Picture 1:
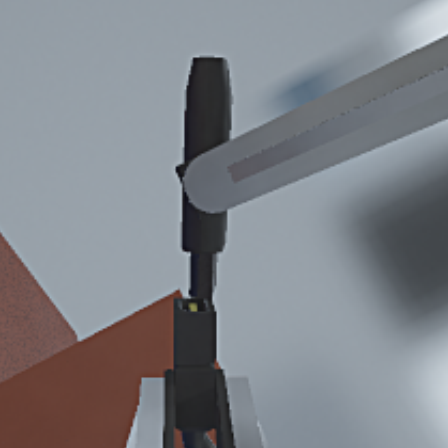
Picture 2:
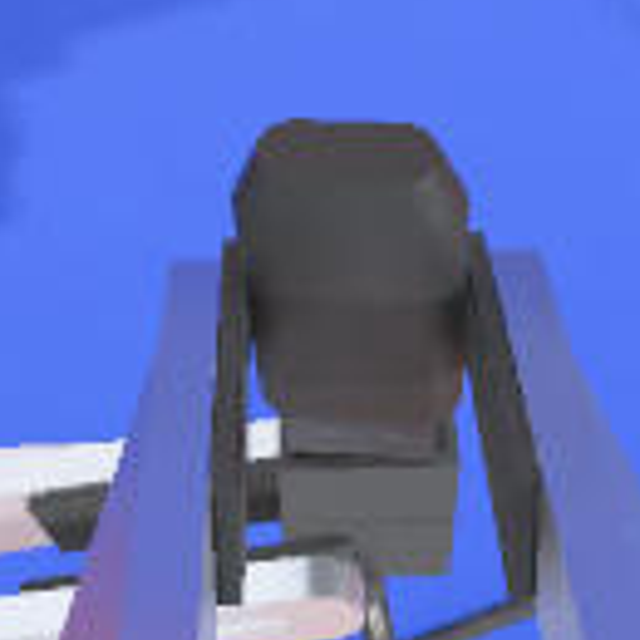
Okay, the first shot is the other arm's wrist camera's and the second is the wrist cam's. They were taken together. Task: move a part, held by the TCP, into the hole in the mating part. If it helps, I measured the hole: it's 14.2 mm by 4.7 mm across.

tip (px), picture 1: [202, 292]
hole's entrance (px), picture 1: [193, 304]
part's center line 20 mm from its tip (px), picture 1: [206, 190]
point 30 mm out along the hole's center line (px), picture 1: [193, 150]
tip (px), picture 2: [363, 434]
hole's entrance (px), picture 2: [367, 432]
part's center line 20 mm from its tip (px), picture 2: [356, 321]
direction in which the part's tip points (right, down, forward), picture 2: [0.06, 0.64, 0.77]
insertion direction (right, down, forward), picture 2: [0.02, 0.67, 0.74]
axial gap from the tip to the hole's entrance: 2.5 mm
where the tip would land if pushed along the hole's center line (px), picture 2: [363, 448]
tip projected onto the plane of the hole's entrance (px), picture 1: [202, 304]

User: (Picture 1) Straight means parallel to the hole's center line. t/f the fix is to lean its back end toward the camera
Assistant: false

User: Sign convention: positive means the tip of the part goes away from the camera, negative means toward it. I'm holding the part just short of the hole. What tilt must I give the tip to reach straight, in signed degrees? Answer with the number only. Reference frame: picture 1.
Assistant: -2

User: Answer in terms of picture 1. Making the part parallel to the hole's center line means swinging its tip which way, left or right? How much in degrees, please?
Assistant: 2 deg right

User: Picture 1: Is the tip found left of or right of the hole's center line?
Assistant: right

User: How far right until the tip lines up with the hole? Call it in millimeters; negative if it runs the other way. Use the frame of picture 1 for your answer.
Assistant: -1.8

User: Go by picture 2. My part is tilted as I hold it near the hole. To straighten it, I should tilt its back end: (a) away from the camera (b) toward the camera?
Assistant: a

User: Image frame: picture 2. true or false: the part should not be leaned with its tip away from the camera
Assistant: true
